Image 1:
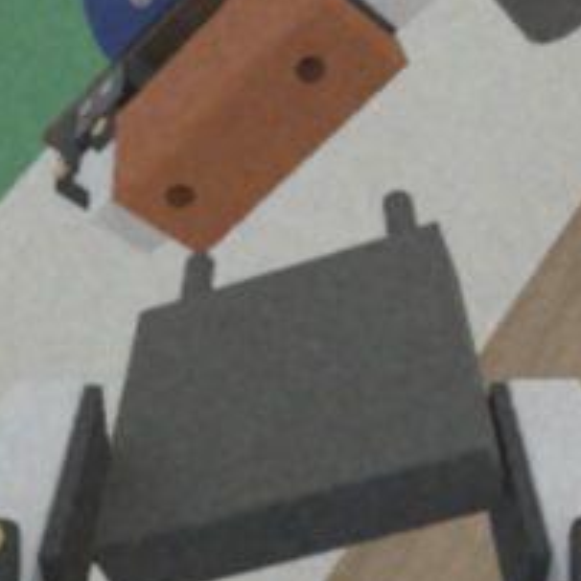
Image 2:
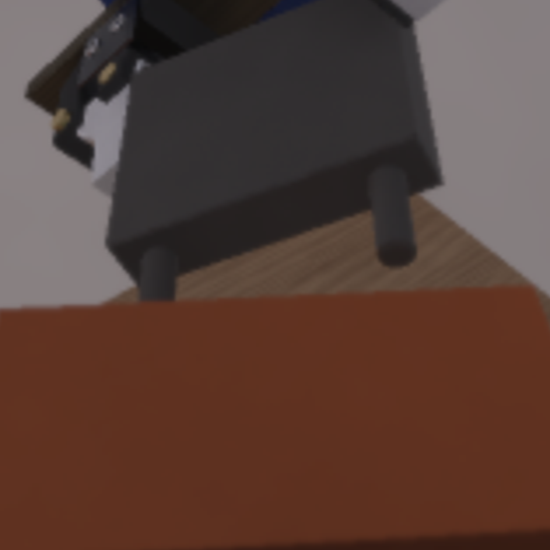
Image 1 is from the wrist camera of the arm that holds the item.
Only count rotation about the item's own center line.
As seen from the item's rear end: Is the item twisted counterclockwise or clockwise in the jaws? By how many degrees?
21° counterclockwise

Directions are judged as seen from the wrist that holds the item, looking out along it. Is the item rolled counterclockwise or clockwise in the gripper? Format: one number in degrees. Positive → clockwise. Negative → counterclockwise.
-21
